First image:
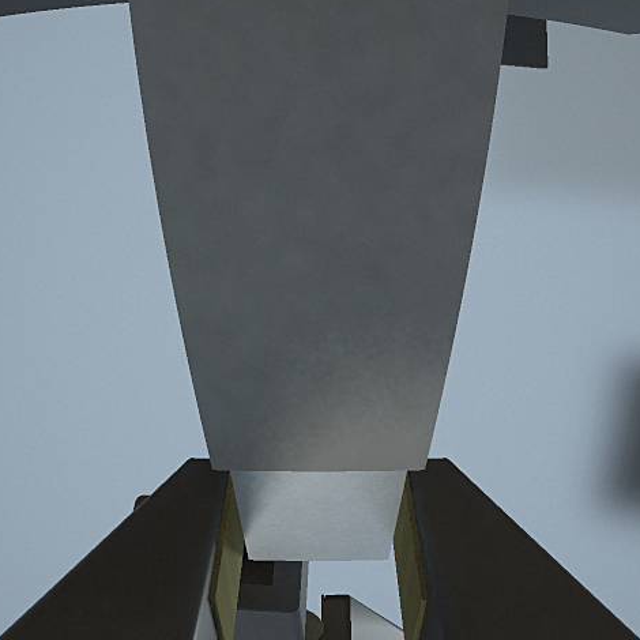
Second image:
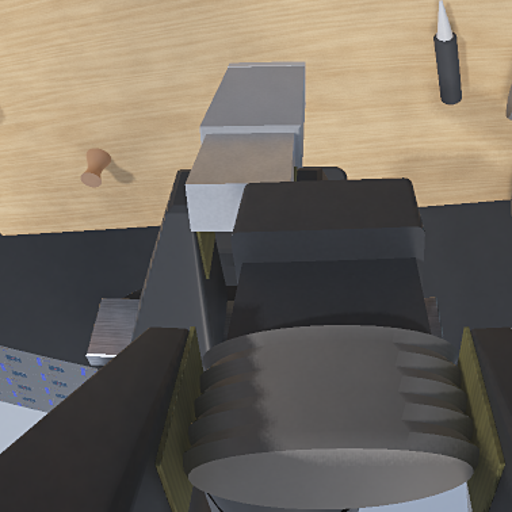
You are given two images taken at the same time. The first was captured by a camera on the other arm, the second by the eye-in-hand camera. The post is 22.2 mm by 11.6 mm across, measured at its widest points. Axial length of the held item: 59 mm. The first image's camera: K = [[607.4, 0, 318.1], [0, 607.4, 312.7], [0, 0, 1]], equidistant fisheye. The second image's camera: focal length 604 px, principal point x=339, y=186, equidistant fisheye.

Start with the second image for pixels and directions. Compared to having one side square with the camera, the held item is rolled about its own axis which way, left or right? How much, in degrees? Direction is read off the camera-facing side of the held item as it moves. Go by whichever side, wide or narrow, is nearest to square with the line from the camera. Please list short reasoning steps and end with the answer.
Across its leading end, its midline runs from x=249, y=230 to x=411, y=225
Square to the camera, that would run from x=248, y=228 to x=410, y=228
So it's rolled about 2° left
So: Left, 2 deg
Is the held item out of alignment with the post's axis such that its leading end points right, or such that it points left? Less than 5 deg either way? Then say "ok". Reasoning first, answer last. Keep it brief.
Leading end at x=329, y=228
50 mm back along its center line: x=329, y=424
If it were straight, that would be at x=339, y=420
The difference has a component of 8.9 px left
At about 7.47 px/mm, that's 8.9 / 7.47 = 1.2 mm
Its back end leans asin(1.2 / 50) = 1° that way, so its leading end points right
So: ok
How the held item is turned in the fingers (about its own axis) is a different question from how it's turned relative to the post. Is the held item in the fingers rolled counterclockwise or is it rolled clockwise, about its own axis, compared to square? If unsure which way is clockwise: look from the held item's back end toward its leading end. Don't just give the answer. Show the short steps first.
Across its leading end, its midline runs from x=249, y=230 to x=411, y=225
Square in the fingers, that would run from x=248, y=228 to x=410, y=228
So it's rolled about 2° counterclockwise
So: Counterclockwise
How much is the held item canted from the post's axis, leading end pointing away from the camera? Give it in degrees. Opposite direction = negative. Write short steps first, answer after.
Leading end at x=329, y=228
50 mm back along its center line: x=329, y=424
If it were straight, that would be at x=339, y=420
The difference has a component of 4.2 px away from the camera
At about 4.83 px/mm, that's 4.2 / 4.83 = 0.9 mm
Its back end leans asin(0.9 / 50) = 1° that way, so its leading end points toward the camera
So: -1
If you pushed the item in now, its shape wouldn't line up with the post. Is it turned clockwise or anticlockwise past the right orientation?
It's turned anticlockwise past it.
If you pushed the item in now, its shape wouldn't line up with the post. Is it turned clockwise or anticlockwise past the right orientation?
It's turned anticlockwise past it.
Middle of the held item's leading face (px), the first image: x=210, y=550
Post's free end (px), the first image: x=318, y=529
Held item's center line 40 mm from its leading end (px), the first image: x=240, y=627
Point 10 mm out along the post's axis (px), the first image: x=318, y=555
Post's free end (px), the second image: x=239, y=208
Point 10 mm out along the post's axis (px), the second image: x=233, y=232
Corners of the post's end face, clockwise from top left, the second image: x=185, y=184, x=290, y=183, x=292, y=231, x=191, y=231
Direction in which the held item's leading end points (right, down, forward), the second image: [-0.01, -0.47, 0.88]
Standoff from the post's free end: 8.0 mm
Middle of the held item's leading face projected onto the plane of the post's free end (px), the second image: x=328, y=209
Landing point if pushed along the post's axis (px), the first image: x=203, y=529
